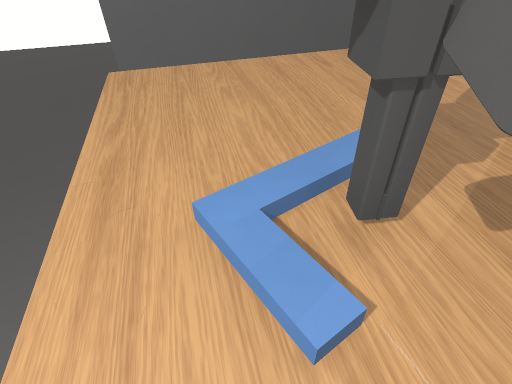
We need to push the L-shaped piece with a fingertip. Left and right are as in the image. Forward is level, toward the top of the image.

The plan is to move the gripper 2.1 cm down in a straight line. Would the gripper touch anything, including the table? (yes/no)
yes
